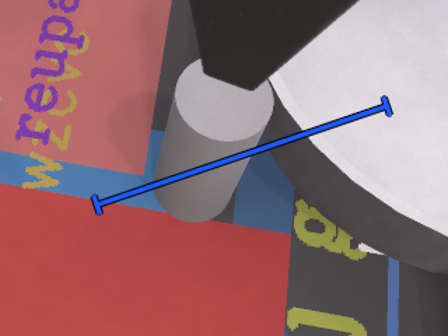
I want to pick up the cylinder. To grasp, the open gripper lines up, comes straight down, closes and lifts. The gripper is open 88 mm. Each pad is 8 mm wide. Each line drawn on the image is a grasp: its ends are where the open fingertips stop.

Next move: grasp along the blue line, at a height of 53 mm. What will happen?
A finger catches its edge, and pushes it aside.
